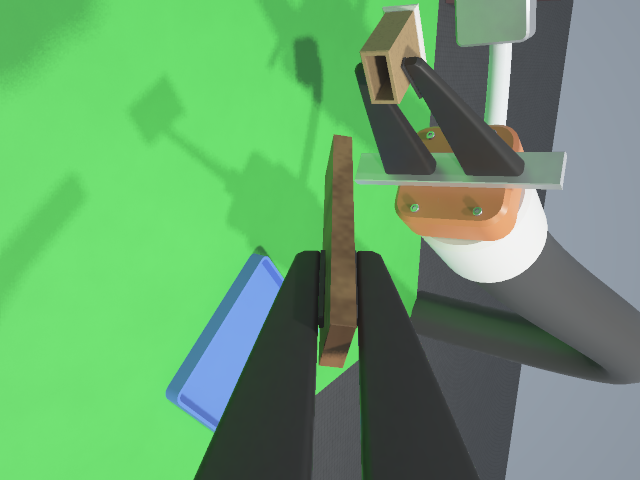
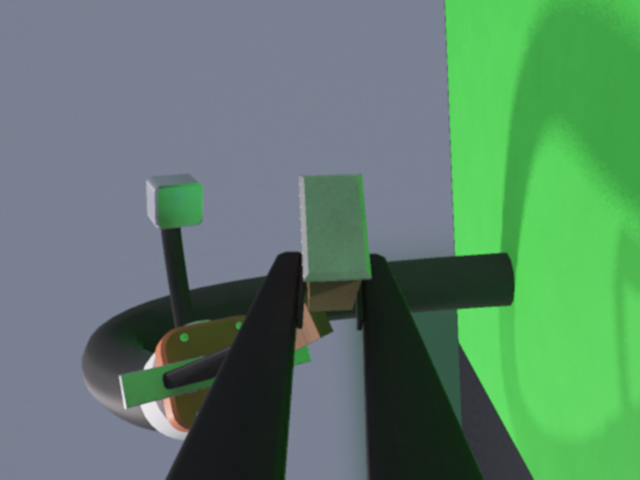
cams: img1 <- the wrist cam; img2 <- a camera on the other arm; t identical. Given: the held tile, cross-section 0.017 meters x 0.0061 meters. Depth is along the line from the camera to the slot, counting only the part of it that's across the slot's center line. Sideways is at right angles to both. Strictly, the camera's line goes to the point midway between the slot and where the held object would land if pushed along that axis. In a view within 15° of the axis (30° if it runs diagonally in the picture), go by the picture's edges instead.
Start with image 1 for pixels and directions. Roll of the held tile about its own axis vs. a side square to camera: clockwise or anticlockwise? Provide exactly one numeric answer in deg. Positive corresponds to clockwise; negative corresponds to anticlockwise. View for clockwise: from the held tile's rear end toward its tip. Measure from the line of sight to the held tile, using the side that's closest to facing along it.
+10
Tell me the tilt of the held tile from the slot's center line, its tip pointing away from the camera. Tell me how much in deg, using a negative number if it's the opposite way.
+14
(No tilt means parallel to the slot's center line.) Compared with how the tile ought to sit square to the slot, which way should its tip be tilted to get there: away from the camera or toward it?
Toward it
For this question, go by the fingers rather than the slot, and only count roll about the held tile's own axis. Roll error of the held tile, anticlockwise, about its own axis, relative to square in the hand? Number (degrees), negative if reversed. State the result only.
-10
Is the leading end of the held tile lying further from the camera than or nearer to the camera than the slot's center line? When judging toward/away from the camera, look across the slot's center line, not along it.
nearer
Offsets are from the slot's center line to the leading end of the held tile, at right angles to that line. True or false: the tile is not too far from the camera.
True
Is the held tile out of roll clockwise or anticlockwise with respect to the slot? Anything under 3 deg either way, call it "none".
clockwise
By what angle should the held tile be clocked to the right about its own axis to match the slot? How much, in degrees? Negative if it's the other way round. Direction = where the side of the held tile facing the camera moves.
-24
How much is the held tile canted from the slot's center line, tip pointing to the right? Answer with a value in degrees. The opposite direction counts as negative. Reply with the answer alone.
-17
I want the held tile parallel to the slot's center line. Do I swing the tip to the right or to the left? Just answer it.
right
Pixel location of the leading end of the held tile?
(338, 156)
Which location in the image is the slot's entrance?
(379, 78)
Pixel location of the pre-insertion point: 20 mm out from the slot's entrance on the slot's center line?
(361, 108)
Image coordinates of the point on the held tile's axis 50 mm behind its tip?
(337, 267)
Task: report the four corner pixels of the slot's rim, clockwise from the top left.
(364, 56), (385, 55), (394, 100), (374, 100)
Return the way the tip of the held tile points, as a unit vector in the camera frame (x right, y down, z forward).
[0.03, -0.70, 0.72]
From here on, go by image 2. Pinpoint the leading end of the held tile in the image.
(317, 313)
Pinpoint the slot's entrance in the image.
(328, 271)
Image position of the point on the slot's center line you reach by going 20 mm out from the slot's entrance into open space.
(325, 291)
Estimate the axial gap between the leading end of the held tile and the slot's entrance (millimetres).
48.0 mm
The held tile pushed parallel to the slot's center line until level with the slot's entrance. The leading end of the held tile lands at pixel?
(321, 270)
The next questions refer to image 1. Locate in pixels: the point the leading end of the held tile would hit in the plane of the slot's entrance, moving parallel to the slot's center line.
(384, 78)
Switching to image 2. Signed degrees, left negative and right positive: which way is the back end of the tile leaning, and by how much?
-22°
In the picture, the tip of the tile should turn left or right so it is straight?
left
